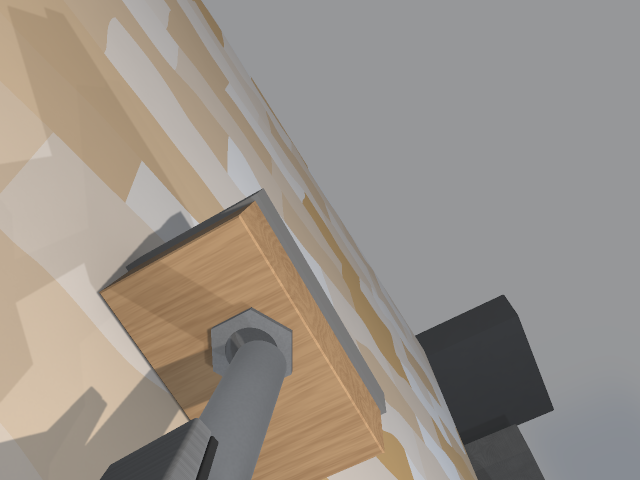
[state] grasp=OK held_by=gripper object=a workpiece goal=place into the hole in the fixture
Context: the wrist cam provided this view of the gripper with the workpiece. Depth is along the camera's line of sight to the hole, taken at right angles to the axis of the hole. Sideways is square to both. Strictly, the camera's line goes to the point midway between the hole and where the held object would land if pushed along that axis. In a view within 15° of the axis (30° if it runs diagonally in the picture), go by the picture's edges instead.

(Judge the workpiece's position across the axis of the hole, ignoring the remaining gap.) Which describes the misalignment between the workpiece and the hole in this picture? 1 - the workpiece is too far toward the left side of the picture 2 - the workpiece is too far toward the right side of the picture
2
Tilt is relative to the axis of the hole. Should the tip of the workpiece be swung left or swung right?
It should be swung left.
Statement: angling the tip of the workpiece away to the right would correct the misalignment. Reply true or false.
false
